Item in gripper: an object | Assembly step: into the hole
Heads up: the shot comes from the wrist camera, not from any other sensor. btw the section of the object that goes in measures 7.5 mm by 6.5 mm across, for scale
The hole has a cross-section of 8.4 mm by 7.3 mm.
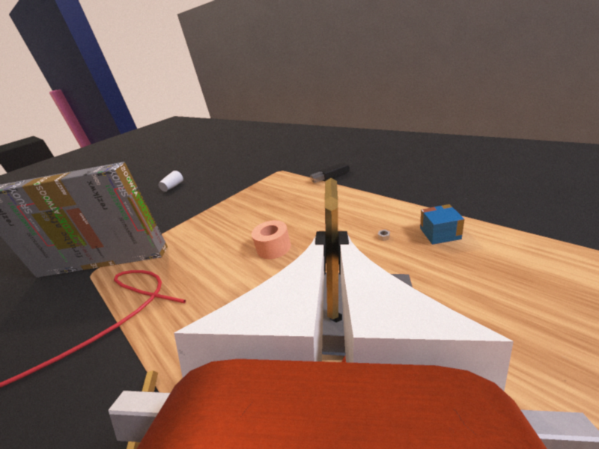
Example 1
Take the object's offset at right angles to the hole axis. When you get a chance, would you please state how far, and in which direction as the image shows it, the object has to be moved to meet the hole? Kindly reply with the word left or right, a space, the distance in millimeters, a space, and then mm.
right 1.9 mm

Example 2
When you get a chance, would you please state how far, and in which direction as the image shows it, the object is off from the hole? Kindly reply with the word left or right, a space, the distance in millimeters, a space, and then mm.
left 1.9 mm

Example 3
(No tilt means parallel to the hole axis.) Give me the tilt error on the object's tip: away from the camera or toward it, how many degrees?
Toward the camera, 7.9°

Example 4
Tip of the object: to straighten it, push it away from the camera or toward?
Away
